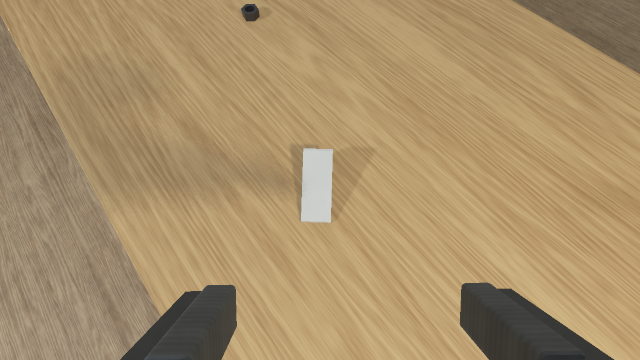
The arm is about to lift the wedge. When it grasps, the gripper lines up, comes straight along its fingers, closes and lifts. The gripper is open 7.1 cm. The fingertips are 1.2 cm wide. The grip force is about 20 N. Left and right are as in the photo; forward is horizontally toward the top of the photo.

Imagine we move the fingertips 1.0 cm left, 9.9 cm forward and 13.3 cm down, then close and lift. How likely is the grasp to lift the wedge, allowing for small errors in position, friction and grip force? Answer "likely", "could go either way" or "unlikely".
likely

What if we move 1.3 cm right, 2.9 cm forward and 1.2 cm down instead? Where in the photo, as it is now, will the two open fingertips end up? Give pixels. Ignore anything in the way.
(287, 228) and (463, 227)

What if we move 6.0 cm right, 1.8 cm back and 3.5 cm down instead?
(401, 357) and (576, 355)

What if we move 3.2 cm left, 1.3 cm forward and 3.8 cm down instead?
(191, 276) and (346, 275)
